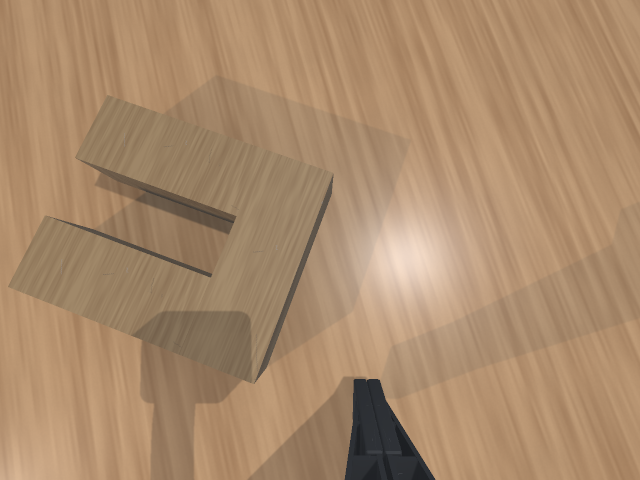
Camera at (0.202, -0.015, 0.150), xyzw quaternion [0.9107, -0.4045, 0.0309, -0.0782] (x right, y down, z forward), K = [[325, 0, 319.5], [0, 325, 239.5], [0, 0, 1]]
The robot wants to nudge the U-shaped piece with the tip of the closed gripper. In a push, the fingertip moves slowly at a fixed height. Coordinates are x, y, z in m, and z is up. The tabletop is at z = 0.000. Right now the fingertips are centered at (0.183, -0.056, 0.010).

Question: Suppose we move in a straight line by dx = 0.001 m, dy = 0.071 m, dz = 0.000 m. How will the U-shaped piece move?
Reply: It slides along with almost no turn.

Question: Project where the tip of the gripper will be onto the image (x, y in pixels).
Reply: (240, 278)
